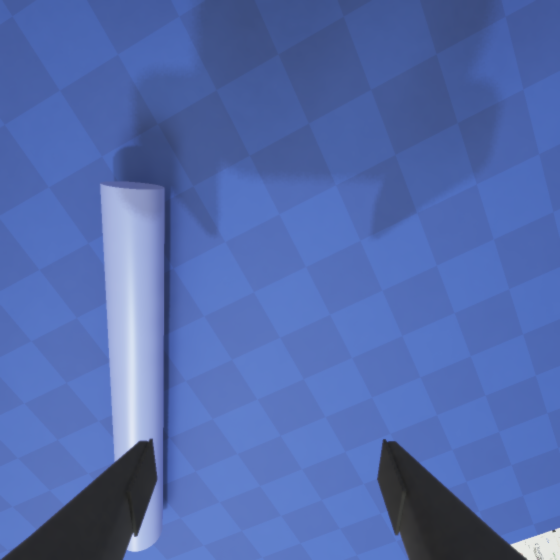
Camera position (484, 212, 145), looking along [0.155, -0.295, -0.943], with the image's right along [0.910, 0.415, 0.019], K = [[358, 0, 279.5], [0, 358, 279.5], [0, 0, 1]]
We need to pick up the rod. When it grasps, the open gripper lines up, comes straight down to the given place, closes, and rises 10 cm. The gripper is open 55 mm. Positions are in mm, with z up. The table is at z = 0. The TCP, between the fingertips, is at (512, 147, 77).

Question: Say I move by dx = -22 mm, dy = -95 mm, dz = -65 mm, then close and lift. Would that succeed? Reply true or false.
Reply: true

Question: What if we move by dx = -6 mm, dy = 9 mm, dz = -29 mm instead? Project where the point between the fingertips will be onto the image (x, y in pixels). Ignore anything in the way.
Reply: (263, 357)

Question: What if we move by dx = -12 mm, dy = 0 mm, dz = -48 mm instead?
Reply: (240, 344)
